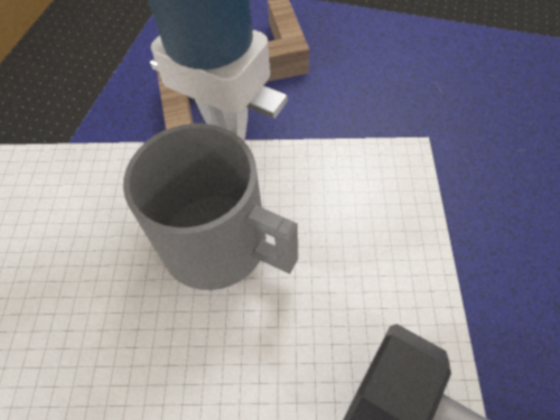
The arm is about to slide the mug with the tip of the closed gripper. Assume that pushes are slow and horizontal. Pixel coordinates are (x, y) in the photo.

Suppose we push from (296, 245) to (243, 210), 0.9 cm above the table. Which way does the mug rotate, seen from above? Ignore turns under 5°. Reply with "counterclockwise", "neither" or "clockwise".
counterclockwise
